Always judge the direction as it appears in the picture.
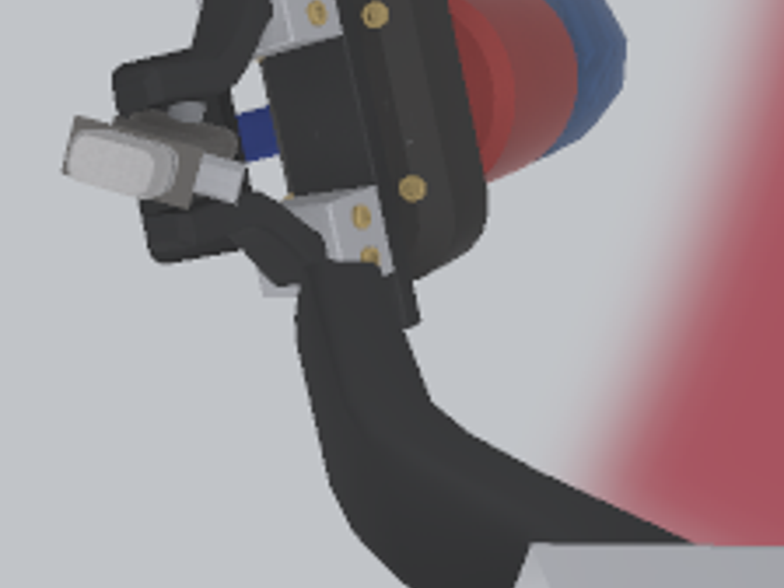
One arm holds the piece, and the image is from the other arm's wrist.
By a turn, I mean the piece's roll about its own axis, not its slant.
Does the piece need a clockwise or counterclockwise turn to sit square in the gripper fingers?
Counterclockwise
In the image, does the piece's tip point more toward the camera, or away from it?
Toward
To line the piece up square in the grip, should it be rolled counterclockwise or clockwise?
Counterclockwise
